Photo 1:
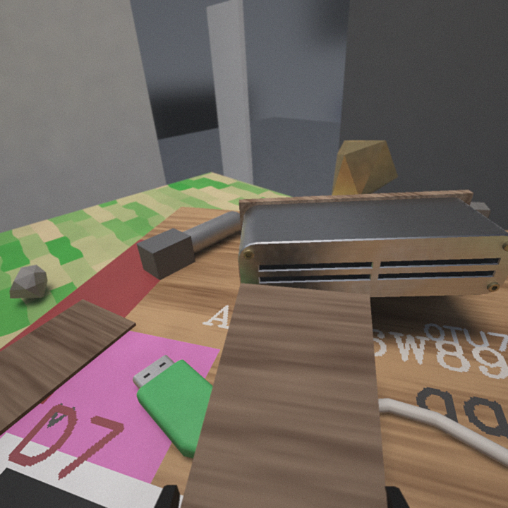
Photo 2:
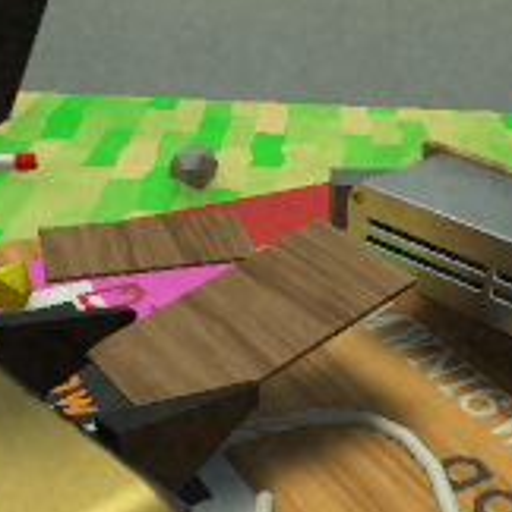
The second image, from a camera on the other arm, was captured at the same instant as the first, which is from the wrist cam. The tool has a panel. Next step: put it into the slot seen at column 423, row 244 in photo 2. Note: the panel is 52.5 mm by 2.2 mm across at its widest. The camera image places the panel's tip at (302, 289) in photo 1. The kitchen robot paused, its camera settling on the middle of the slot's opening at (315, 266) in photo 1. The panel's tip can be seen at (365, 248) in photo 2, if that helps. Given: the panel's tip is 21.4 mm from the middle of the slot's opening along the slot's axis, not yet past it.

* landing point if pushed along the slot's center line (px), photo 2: (406, 230)

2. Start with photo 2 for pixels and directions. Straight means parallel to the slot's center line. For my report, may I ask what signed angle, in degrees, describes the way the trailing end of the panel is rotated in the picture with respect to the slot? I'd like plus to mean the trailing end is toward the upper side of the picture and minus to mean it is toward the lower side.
-6°
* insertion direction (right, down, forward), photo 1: [0.03, -0.51, 0.86]
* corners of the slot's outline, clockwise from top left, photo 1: (259, 266), (372, 262), (371, 267), (259, 270)
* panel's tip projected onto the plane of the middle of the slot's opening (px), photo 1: (298, 262)
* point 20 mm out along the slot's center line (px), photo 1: (321, 292)

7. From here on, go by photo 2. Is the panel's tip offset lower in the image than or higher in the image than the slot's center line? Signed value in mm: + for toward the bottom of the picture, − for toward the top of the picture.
-7

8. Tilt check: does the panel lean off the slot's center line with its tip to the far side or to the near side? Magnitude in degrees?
near side, 17°

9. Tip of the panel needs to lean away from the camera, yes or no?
Yes

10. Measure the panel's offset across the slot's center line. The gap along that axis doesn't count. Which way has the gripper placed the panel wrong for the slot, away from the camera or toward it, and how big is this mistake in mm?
Away from the camera, 5 mm.

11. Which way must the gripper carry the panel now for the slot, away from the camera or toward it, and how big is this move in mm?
Toward the camera, 5 mm.
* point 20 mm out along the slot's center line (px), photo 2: (386, 262)
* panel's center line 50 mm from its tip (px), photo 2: (244, 321)
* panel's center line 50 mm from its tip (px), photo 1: (290, 417)
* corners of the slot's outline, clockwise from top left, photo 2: (366, 217), (485, 266), (484, 274), (366, 224)
